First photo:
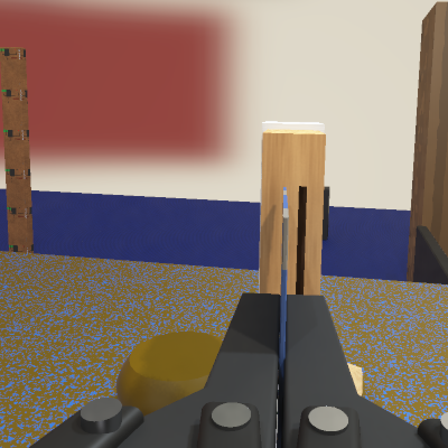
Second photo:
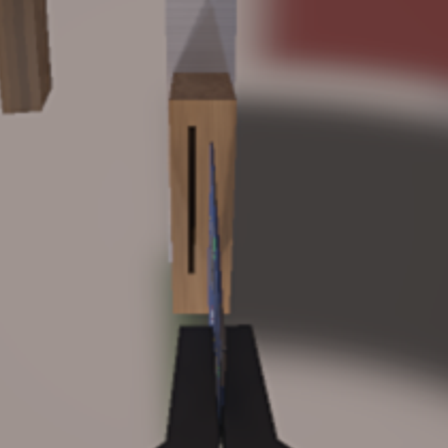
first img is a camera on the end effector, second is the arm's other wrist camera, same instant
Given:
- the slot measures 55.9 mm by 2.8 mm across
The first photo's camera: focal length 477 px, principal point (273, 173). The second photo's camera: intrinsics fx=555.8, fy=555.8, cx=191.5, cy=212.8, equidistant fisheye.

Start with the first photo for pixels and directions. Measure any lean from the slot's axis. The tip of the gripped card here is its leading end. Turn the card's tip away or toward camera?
toward

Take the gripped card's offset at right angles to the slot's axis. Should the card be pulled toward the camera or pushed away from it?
pushed

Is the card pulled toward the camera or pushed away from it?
pulled

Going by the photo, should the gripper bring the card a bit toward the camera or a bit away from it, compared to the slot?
A bit away from the camera, 1.5 mm.

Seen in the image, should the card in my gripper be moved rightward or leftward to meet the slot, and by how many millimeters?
Rightward, 6.1 mm

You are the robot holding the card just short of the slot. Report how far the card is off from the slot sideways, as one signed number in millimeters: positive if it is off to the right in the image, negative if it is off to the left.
-6.1 mm

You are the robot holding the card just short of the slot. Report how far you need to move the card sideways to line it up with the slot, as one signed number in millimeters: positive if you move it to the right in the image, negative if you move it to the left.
+6.1 mm
